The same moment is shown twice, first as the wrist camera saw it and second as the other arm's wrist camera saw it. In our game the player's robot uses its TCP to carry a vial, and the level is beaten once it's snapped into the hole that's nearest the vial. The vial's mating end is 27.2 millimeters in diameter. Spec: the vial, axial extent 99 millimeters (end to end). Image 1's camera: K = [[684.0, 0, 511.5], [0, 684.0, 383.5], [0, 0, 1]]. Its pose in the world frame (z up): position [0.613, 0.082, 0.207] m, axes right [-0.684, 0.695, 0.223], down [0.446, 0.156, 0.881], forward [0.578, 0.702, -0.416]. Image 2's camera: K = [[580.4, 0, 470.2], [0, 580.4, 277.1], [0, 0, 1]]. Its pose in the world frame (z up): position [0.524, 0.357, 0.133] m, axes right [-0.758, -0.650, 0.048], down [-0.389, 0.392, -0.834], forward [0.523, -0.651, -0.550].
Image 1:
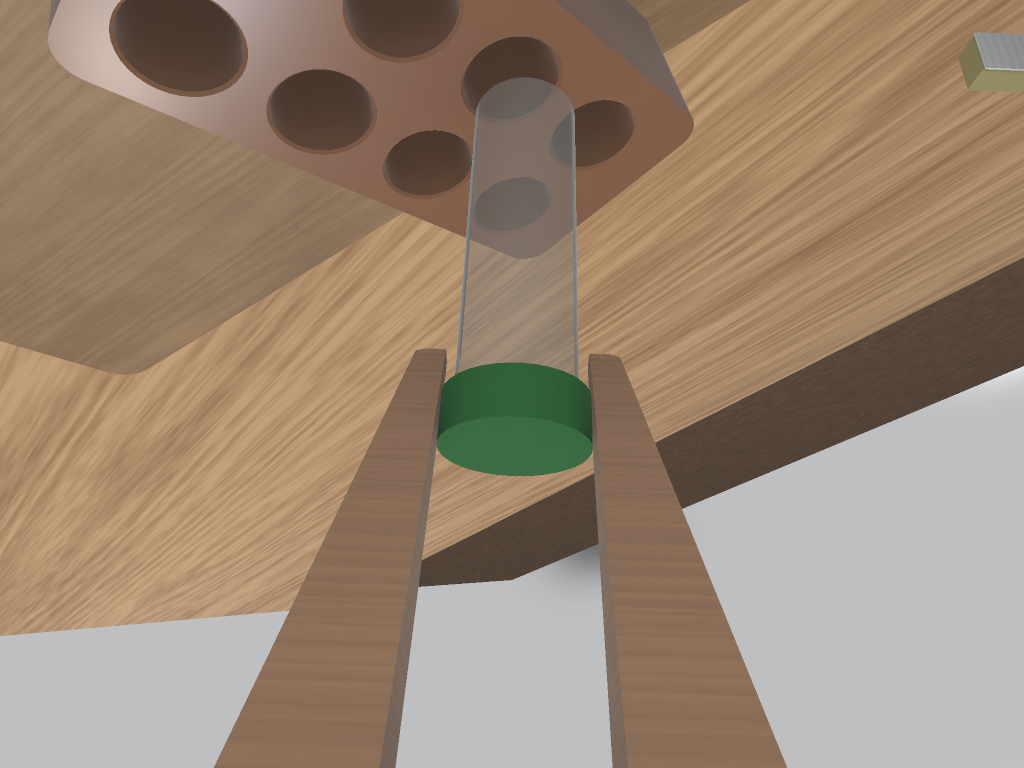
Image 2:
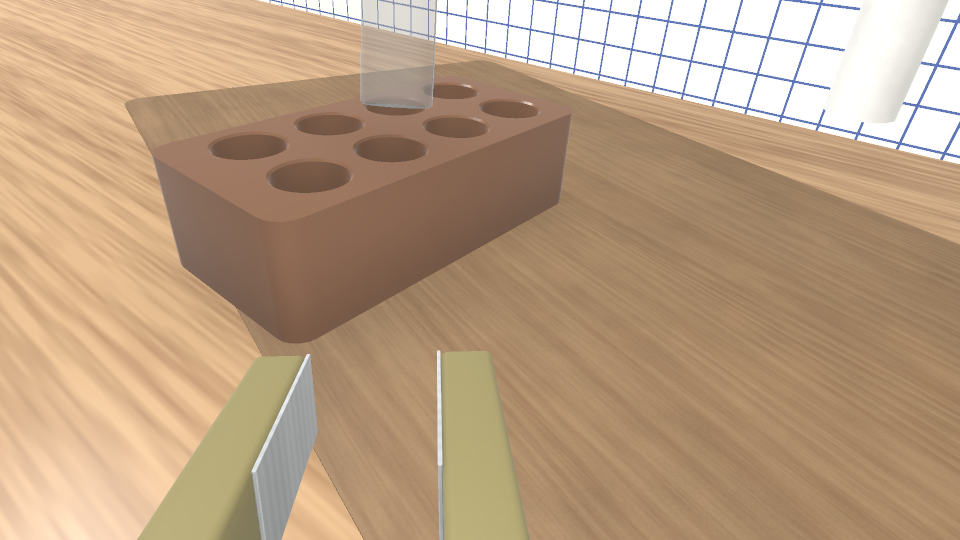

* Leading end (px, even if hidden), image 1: (525, 117)
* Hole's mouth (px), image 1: (512, 82)
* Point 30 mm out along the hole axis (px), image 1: (536, 159)
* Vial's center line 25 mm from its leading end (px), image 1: (523, 185)
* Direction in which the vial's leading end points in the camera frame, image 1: [0.03, -0.89, 0.46]
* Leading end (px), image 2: (396, 106)
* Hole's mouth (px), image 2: (391, 147)
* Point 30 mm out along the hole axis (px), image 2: (389, 69)
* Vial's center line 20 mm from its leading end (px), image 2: (398, 49)
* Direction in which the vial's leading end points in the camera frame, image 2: [-0.07, 0.95, 0.32]
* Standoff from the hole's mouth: 16.6 mm
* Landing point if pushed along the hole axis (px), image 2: (397, 147)
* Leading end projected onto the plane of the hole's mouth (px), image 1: (511, 75)

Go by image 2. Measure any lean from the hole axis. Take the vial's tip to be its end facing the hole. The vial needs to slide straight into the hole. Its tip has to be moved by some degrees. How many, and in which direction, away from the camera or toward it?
15 degrees, away from the camera.

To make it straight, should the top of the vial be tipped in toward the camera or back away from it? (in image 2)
It should be tipped 15 degrees in toward the camera.

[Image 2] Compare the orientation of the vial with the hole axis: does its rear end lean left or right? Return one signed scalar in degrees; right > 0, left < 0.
3

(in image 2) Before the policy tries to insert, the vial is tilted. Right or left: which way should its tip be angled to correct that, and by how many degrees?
Right, 3 degrees
